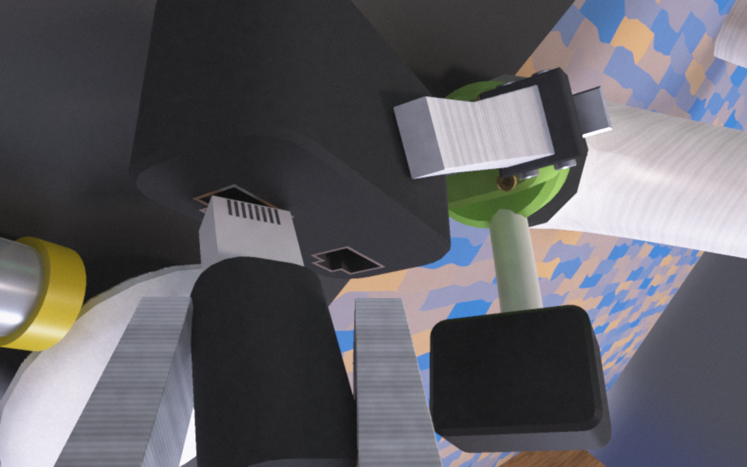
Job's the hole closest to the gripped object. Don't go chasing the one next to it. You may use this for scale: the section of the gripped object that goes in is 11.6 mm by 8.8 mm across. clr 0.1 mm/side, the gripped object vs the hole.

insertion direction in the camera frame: [-0.02, -0.92, 0.38]
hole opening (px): [245, 207]
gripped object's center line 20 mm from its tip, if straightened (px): [234, 357]
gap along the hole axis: 2 mm

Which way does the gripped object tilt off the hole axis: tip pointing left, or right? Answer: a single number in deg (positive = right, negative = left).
-8
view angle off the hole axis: 65°

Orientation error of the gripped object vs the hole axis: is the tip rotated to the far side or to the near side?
far side

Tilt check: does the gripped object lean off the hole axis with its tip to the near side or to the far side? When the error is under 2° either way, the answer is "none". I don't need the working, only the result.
far side
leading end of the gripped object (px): [244, 220]

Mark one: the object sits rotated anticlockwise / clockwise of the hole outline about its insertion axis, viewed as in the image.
anticlockwise

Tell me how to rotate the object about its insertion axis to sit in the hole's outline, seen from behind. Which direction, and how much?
Clockwise, 29 degrees
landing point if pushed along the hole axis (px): [245, 207]
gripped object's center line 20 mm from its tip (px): [261, 323]
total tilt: 29°
